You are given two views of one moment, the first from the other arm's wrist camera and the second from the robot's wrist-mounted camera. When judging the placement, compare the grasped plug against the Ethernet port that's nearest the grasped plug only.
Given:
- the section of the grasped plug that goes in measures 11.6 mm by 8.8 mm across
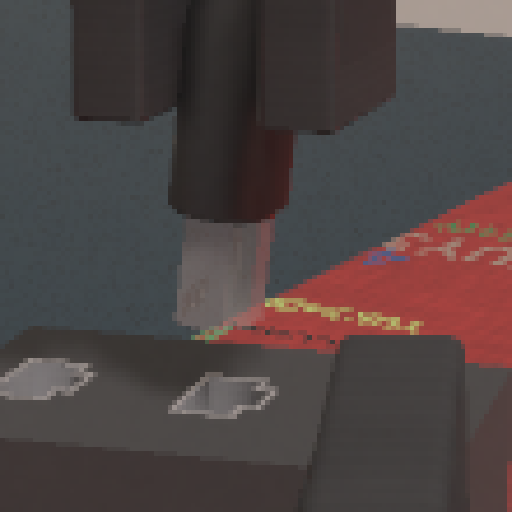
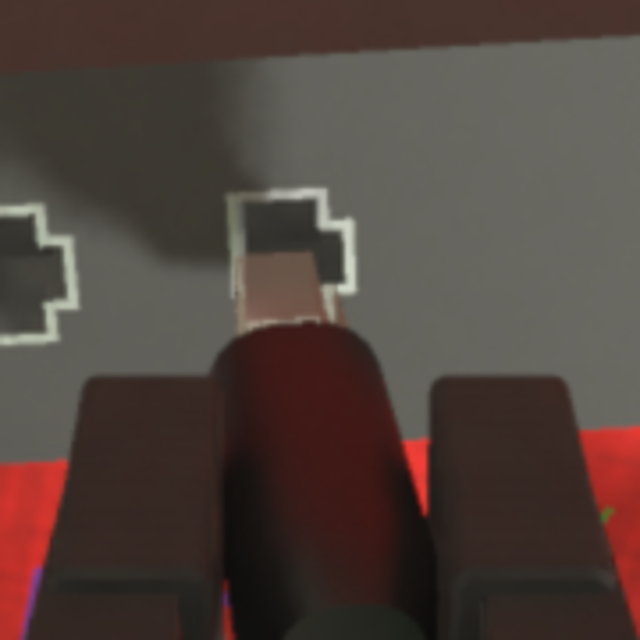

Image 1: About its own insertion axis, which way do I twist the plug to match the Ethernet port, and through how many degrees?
Counterclockwise, through 3 degrees.
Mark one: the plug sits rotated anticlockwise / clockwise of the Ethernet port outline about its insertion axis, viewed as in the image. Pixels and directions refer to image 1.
clockwise
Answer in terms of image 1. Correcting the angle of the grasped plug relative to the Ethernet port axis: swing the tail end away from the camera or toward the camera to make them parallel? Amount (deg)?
2° away
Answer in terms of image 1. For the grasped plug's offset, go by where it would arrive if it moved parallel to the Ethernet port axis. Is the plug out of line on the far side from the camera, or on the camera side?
On the far side from the camera, 0.9 mm.
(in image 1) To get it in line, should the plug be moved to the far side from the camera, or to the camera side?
To the camera side, 0.9 mm.
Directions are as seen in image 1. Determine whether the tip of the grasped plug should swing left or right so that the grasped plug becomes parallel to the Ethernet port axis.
Right
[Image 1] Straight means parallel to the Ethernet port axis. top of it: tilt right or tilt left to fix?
left
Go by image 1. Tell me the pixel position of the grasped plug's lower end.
(216, 316)
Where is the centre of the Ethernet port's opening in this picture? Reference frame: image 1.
(219, 395)
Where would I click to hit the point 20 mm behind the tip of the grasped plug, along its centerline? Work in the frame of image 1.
(231, 169)
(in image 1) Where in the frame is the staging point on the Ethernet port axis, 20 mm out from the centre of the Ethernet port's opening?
(221, 247)
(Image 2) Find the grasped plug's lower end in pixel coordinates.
(272, 312)
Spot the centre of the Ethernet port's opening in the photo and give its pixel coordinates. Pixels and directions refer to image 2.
(280, 259)
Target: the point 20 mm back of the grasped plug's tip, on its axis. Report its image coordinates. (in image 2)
(300, 442)
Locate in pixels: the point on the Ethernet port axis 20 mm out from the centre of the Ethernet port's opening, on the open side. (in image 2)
(284, 378)
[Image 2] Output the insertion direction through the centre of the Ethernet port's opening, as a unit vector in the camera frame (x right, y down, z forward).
[-0.02, -0.32, 0.95]
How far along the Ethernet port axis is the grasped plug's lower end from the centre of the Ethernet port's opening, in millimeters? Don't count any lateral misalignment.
10.4 mm
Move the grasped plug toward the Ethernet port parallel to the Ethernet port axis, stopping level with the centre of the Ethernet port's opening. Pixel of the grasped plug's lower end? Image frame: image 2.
(271, 253)
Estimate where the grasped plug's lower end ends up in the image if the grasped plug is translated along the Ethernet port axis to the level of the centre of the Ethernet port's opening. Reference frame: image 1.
(215, 393)
